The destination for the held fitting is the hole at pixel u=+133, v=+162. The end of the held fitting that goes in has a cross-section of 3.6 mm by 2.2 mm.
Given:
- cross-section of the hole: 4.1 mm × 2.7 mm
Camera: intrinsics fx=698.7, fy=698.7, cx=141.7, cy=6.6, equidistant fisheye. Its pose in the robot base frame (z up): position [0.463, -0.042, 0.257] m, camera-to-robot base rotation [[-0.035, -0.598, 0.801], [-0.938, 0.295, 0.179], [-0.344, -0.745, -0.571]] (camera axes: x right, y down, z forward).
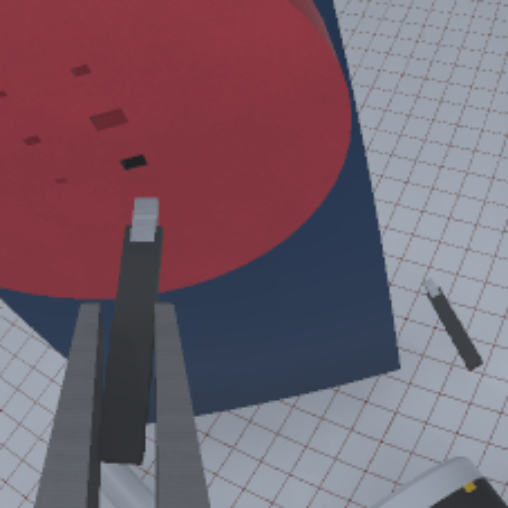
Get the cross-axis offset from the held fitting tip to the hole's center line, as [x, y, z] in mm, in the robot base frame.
[0.0, 3.8, -5.1]
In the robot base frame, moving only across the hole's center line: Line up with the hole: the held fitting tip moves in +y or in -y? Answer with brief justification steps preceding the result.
Move right ≈ -1.9 mm, along [0.00, -0.95, -0.32]
Move away from the camera ≈ 6.1 mm, along [0.00, 0.32, -0.95]
y: -1.9 × -0.95 + 6.1 × 0.32 = 3.8 mm
Final answer: +y
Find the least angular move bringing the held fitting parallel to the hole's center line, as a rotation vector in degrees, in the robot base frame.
[0, -1, 7]
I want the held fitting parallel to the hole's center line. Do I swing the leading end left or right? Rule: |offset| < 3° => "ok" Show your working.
Leading end at x=147, y=202
30 mm back along its center line: x=128, y=378
If it were straight, that would be at x=156, y=376
The difference has a component of 28.1 px left
At about 7.56 px/mm, that's 28.1 / 7.56 = 3.7 mm
Its back end leans asin(3.7 / 30) = 7° that way, so its leading end points right
Final answer: Left
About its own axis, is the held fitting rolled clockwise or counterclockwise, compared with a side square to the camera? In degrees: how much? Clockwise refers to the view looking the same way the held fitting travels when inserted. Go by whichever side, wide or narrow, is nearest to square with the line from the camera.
Unclear from this view: somewhere between 15° clockwise and 25° counterclockwise. A closer look or another angle would help.
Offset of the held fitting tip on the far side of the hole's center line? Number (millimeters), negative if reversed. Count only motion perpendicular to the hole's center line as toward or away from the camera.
-6.1
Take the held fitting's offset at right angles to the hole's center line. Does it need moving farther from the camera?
Yes.
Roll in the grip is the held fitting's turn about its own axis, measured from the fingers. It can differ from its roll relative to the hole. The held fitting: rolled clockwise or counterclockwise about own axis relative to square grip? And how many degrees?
Unclear from this view: probably between 2° clockwise and 38° counterclockwise. A closer look or another angle would help.
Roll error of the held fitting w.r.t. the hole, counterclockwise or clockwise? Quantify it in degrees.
Unclear from this view: probably between 25° clockwise and 15° counterclockwise. A closer look or another angle would help.
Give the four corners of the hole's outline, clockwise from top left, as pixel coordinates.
x=120, y=160, x=142, y=155, x=147, y=164, x=125, y=169
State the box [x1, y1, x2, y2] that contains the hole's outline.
[120, 155, 147, 169]
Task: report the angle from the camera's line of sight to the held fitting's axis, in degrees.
55
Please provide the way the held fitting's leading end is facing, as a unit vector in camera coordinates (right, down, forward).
[0.09, -0.62, 0.78]
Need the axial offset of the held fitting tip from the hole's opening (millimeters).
13.6
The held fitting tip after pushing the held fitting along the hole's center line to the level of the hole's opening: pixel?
x=144, y=139
